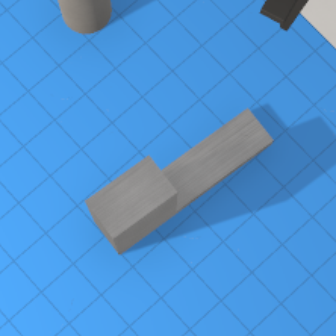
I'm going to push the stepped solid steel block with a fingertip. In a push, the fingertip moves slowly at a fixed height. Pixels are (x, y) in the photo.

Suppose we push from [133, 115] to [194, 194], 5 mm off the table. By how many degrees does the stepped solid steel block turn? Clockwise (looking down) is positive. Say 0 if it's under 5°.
34
